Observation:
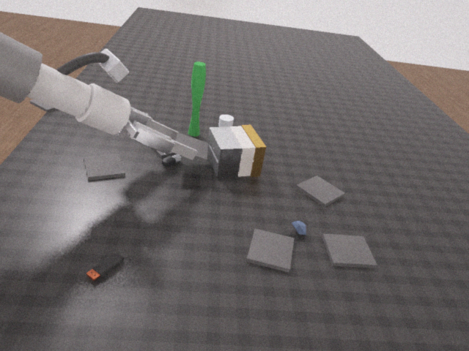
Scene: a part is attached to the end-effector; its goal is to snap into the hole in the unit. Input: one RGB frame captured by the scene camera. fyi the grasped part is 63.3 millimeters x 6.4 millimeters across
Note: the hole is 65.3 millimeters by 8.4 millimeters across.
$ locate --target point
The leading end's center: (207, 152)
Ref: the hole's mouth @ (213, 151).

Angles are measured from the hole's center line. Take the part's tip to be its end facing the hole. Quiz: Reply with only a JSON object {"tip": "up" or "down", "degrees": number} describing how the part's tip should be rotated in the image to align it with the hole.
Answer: {"tip": "up", "degrees": 21.1}

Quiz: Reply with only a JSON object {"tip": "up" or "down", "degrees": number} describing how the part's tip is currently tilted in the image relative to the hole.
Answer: {"tip": "down", "degrees": 21.1}
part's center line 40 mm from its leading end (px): (185, 145)
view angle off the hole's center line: 74.5°
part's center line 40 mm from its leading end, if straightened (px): (184, 153)
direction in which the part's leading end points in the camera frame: [0.92, 0.31, 0.22]

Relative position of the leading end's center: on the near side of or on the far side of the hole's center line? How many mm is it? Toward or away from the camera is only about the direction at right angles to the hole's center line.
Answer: Hard to tell from this view: somewhere between 24.0 mm to the near side and 3.0 mm to the far side. I'd look again from closer, or from another side.
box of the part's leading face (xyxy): [206, 143, 208, 162]

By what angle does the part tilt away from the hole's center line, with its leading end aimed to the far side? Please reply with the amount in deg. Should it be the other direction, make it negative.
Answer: -6.0

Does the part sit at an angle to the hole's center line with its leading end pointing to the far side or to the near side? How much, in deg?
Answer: near side, 6.0°
